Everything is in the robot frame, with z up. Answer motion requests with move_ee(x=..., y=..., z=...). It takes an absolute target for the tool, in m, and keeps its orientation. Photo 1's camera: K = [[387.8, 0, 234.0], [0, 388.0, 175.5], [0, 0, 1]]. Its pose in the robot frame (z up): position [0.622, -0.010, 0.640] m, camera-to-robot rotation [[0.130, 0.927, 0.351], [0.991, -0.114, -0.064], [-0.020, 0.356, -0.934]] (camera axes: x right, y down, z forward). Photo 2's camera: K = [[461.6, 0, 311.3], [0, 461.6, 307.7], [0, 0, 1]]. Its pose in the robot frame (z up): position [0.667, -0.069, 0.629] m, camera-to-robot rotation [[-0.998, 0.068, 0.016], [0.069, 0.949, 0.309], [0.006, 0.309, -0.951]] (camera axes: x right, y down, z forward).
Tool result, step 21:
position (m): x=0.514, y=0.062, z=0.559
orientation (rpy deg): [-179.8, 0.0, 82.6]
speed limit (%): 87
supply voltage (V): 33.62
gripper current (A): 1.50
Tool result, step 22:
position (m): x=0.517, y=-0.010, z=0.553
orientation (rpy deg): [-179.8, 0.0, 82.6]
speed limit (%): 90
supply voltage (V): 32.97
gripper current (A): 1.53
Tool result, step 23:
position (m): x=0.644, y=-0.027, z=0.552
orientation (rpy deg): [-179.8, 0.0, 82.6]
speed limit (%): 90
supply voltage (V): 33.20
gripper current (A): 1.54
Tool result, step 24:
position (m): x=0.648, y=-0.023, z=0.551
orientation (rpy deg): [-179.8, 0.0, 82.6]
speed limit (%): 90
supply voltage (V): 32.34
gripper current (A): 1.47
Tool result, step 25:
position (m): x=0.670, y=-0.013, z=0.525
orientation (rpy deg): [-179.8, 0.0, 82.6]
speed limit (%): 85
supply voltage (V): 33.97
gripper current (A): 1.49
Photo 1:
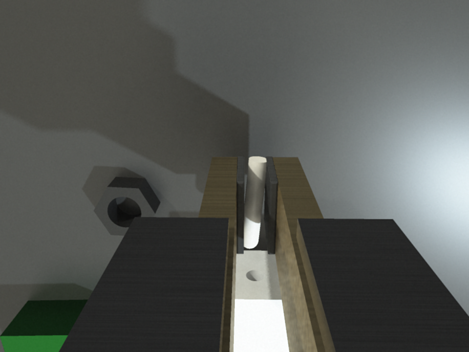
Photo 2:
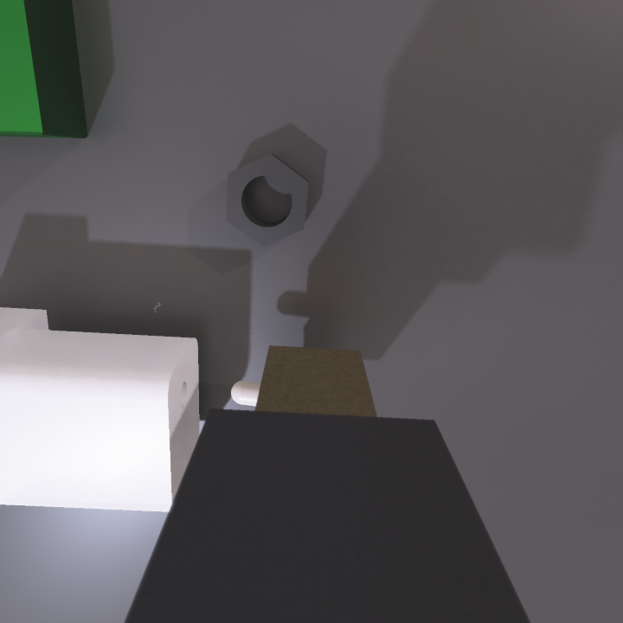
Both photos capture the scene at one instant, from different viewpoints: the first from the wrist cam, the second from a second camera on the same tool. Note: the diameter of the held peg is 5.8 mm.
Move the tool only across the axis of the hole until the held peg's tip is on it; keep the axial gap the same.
move_ee(x=0.670, y=-0.011, z=0.524)
